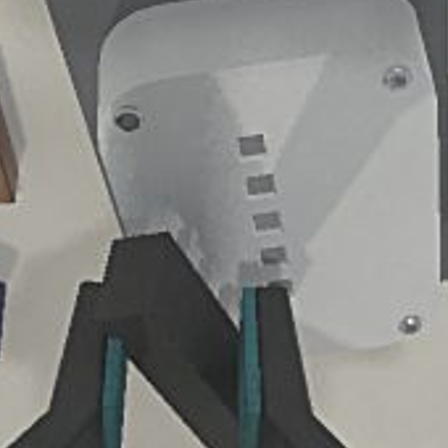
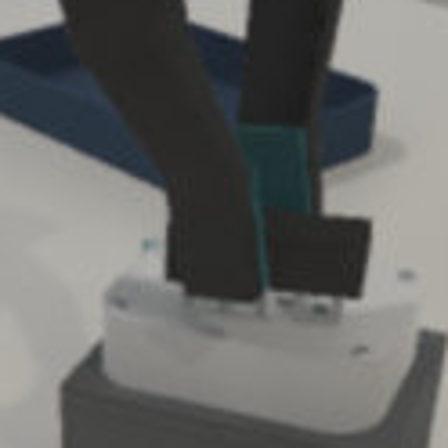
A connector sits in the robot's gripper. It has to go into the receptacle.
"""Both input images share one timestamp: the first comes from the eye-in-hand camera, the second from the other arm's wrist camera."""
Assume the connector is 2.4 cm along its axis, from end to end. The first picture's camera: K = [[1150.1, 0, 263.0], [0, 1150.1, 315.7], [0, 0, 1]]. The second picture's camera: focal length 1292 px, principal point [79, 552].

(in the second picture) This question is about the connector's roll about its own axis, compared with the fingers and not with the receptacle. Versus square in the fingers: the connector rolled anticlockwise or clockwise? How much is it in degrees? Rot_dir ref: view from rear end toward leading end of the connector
anticlockwise, 25.8°

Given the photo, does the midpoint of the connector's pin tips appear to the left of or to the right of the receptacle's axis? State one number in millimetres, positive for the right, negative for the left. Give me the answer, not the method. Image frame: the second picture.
2.3

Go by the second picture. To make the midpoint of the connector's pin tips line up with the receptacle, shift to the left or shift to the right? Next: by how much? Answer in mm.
left, 2.3 mm

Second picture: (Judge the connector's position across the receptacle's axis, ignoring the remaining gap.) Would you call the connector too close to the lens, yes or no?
Yes

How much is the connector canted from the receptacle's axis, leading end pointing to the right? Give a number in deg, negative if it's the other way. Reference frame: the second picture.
-1.1

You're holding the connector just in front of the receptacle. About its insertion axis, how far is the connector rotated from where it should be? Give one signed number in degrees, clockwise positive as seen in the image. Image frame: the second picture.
-14.1°

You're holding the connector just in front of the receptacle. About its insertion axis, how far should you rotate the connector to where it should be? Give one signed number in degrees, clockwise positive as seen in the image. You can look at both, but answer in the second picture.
+14.1°

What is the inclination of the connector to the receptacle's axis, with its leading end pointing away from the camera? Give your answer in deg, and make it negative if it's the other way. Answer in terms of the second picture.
13.0
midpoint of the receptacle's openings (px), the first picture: [266, 223]
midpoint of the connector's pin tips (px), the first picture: [209, 262]
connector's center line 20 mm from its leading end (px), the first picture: [189, 369]
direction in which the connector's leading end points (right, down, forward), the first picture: [0.13, -0.83, 0.54]
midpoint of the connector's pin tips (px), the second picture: [260, 313]
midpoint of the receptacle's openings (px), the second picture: [250, 294]
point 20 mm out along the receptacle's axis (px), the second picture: [256, 210]
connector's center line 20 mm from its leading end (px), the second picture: [267, 238]
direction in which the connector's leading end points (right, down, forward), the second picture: [0.03, 0.62, 0.78]
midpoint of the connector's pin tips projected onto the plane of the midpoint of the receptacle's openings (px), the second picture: [259, 319]
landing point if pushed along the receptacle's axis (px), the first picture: [209, 256]
